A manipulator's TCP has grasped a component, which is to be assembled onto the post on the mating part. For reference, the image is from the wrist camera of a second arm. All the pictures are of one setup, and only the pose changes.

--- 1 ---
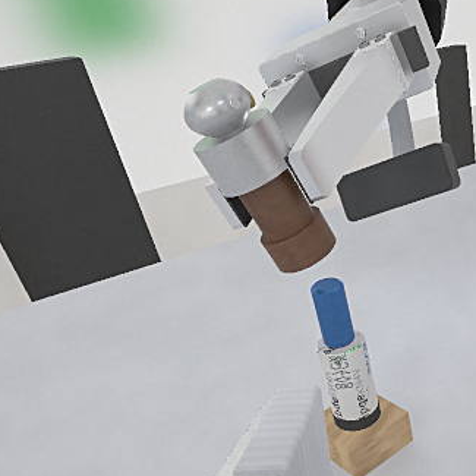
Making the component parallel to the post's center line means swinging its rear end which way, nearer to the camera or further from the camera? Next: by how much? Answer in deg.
further, 3 degrees

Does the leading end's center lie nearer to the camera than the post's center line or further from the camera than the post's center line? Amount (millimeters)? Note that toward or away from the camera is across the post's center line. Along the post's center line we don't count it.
further, 1.2 mm

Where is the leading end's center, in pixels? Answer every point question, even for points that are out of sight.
(307, 253)

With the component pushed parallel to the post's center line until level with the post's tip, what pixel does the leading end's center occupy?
(315, 284)

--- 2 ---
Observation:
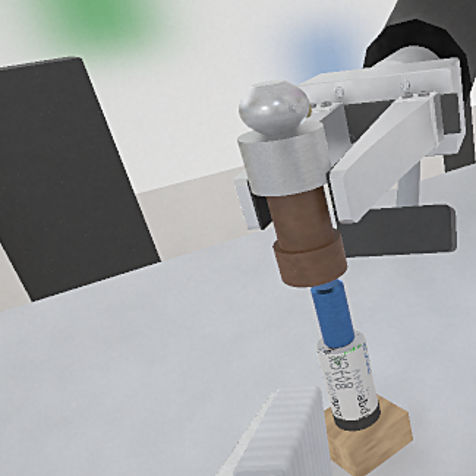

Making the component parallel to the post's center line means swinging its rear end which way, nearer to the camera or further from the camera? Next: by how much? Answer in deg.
0 degrees

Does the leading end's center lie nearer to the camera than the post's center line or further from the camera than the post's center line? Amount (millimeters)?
nearer, 7.7 mm

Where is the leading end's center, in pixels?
(315, 272)

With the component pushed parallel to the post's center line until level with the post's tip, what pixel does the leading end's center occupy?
(320, 294)

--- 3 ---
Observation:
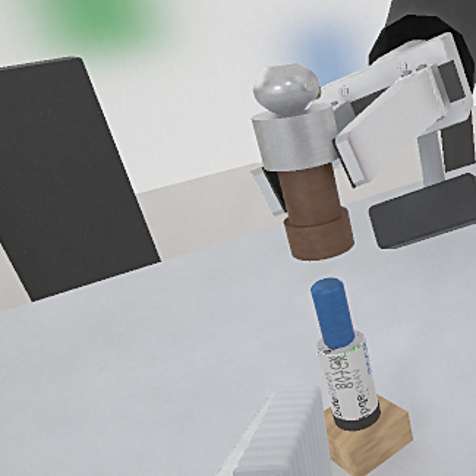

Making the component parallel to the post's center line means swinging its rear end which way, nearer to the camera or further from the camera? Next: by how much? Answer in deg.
nearer, 1 degree

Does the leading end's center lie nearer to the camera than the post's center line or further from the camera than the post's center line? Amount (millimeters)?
further, 5.5 mm

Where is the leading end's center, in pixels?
(323, 248)

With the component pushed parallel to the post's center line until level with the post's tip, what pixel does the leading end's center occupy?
(330, 276)

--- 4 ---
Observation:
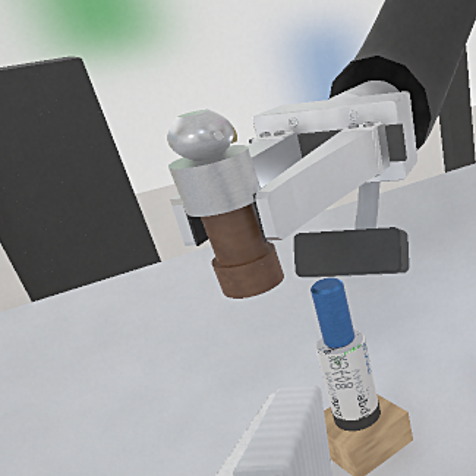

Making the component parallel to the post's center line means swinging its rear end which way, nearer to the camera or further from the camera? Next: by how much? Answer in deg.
nearer, 1 degree

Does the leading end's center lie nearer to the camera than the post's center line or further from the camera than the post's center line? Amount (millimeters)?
further, 12.8 mm

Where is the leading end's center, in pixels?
(254, 284)

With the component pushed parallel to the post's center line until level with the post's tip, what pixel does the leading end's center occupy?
(255, 287)

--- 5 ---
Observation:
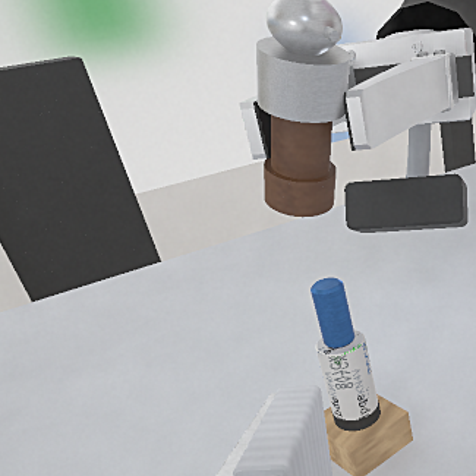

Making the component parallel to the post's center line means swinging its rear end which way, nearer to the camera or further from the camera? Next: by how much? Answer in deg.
further, 13 degrees

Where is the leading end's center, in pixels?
(299, 200)

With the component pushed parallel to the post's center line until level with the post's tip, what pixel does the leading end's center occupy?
(320, 284)

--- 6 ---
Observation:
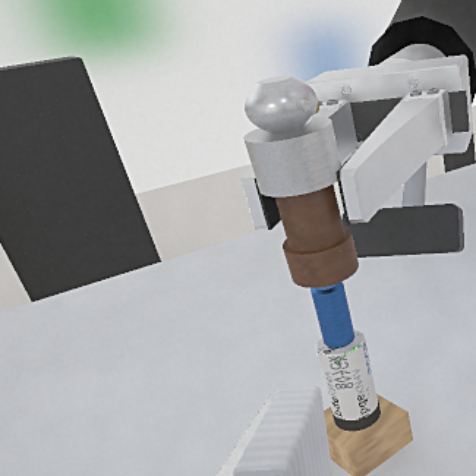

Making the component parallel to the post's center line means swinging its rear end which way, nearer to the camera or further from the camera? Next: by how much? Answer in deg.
further, 2 degrees

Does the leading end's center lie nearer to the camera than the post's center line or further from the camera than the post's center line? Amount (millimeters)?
nearer, 12.1 mm

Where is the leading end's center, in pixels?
(325, 271)

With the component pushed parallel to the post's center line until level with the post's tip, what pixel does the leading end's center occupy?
(331, 296)

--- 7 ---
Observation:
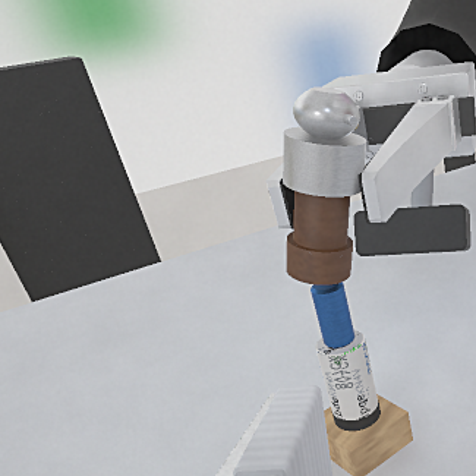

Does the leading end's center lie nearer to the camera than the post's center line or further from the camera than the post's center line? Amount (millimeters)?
further, 0.5 mm

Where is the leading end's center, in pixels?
(318, 271)

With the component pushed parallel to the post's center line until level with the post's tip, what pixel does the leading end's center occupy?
(321, 284)

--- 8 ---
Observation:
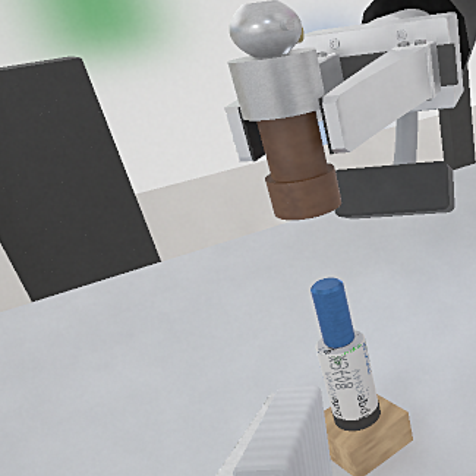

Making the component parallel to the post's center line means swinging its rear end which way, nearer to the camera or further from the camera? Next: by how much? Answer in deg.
0 degrees

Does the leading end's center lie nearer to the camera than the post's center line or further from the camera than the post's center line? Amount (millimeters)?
0.0 mm

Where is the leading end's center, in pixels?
(308, 208)

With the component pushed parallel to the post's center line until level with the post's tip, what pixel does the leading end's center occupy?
(326, 283)
